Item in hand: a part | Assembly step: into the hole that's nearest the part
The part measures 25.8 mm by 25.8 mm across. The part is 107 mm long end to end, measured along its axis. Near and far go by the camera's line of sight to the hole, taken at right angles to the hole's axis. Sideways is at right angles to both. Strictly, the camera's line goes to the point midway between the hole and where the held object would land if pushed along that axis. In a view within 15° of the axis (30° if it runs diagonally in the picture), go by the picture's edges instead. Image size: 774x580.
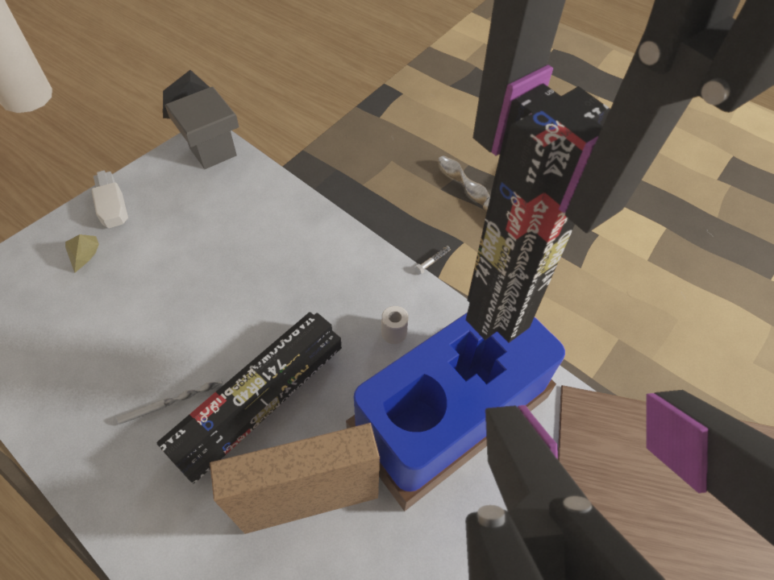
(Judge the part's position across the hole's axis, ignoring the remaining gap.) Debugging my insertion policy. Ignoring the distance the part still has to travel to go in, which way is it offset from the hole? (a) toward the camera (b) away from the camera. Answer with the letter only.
a
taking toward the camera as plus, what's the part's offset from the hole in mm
+0.9 mm
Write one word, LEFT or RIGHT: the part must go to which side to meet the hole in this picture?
LEFT
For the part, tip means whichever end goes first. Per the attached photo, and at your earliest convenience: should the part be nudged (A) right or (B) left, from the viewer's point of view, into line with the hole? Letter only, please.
B
